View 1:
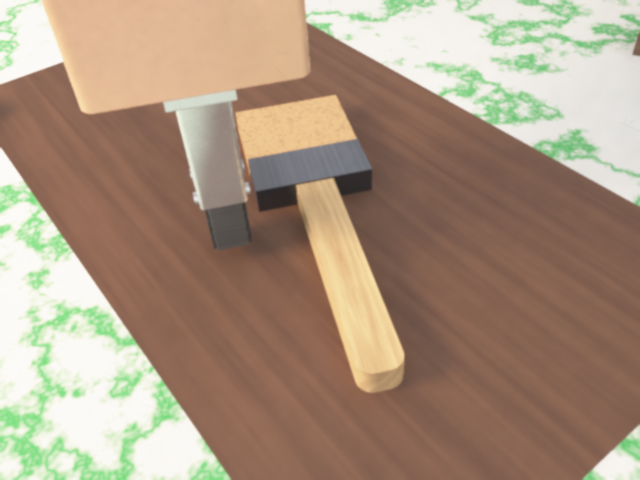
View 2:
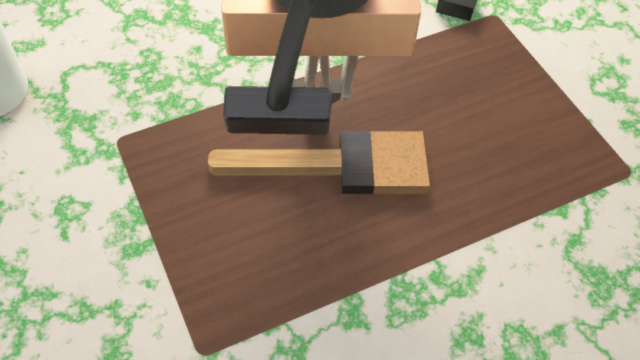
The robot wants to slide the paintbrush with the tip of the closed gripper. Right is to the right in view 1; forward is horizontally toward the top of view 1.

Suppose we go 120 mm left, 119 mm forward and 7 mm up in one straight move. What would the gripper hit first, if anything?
Nothing
